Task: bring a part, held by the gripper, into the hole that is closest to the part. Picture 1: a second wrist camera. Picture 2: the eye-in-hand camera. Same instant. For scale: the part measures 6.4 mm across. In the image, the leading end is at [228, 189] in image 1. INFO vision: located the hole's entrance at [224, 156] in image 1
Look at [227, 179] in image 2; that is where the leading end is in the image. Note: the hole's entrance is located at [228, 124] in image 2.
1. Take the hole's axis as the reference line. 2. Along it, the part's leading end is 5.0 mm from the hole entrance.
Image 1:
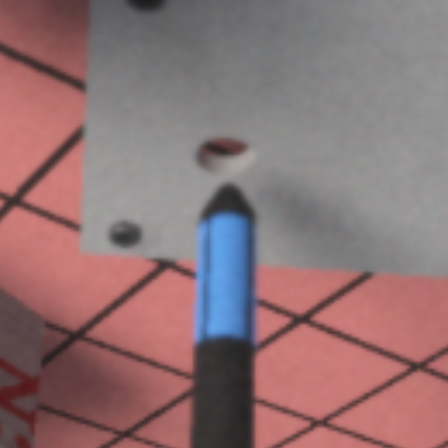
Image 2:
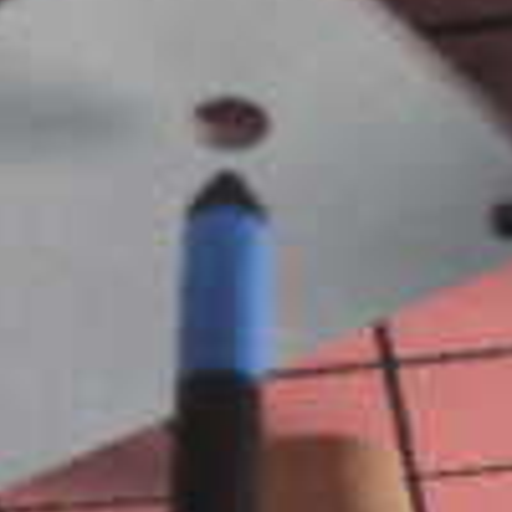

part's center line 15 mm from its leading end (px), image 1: [225, 307]
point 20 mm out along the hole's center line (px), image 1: [223, 305]
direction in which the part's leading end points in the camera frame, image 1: [0.05, -0.83, 0.56]
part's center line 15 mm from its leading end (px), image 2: [221, 336]
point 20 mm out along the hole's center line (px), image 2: [227, 337]
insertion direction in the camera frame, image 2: [0.03, -0.78, 0.63]
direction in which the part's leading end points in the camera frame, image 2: [0.05, -0.75, 0.66]
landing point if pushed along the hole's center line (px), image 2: [227, 130]
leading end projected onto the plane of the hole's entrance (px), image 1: [228, 154]

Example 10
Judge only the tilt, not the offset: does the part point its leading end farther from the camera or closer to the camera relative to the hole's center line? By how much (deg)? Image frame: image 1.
3 degrees closer

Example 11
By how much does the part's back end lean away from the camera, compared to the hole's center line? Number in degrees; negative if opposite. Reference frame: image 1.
3

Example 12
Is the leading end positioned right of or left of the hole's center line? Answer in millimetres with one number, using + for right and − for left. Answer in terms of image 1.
0.5

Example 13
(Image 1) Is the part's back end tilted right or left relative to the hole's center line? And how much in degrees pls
1 degree left

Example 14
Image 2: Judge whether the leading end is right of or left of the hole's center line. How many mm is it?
0.1 mm left

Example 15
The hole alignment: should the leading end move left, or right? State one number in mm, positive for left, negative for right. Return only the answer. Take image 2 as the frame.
-0.1
